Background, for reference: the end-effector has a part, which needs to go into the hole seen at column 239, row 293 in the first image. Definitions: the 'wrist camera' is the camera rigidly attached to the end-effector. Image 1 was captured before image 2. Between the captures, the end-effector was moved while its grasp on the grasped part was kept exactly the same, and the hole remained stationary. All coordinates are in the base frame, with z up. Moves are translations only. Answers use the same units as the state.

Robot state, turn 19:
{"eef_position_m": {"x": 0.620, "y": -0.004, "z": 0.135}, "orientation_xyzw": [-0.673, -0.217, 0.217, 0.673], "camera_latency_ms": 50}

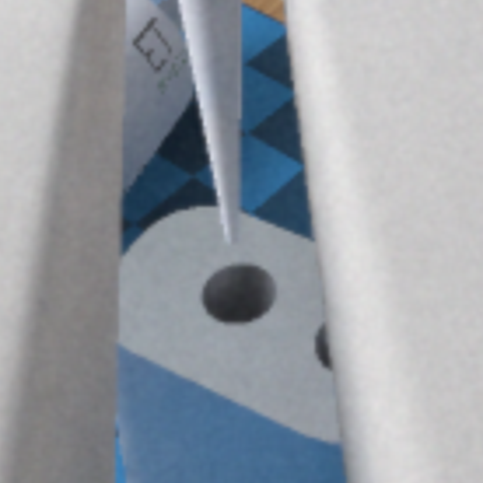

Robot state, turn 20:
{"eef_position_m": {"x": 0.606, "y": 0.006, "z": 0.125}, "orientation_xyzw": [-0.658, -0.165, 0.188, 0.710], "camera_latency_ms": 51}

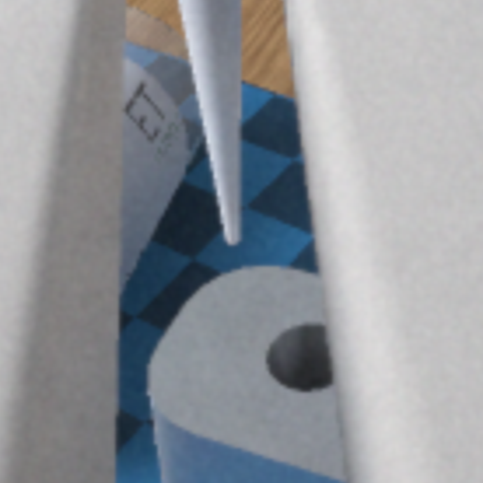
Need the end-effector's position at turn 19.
{"x": 0.620, "y": -0.004, "z": 0.135}
